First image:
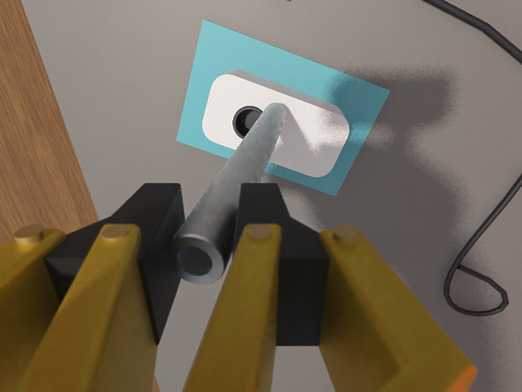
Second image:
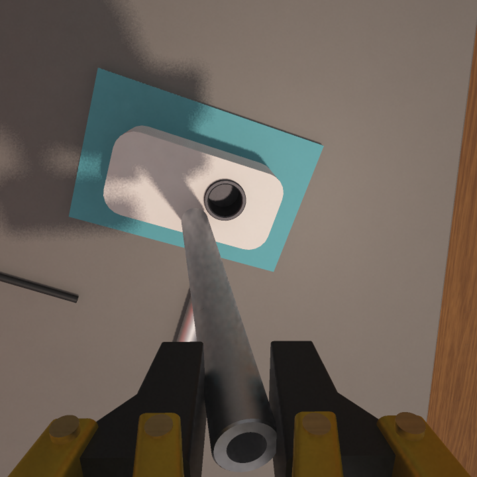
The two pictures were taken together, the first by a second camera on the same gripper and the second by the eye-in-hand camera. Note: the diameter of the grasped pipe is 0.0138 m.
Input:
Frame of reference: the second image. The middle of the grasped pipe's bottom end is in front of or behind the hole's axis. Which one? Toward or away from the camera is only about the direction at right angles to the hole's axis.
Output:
behind

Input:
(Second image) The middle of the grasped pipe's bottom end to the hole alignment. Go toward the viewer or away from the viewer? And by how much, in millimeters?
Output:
toward, 7.4 mm

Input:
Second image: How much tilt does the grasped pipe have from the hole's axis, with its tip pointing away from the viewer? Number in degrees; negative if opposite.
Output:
0

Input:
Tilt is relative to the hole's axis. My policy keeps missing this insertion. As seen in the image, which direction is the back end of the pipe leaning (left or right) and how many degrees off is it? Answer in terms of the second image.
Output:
Right, 5 degrees
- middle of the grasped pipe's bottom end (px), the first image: (275, 114)
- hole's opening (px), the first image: (249, 124)
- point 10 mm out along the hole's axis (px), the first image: (247, 128)
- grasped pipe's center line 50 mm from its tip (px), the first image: (261, 139)
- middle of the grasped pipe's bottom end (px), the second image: (194, 220)
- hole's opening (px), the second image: (225, 200)
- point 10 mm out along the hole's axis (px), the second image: (226, 206)
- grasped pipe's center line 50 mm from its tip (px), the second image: (203, 260)
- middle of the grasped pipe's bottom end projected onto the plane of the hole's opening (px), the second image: (194, 216)
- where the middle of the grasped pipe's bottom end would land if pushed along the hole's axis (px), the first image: (275, 111)

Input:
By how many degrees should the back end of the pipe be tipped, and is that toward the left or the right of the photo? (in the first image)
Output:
5°, toward the right.
